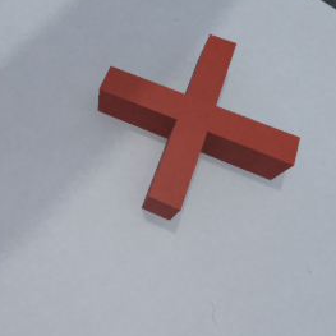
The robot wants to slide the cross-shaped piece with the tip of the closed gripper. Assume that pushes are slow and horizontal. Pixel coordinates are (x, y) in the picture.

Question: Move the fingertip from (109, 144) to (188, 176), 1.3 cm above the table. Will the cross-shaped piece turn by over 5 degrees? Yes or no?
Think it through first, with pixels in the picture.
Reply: In the picture, it goes mostly right.
The center of mass is at (190, 123).
The push's line passes below the center of mass.
Pushing right, below the center of mass, turns it counterclockwise.
Answer: Yes
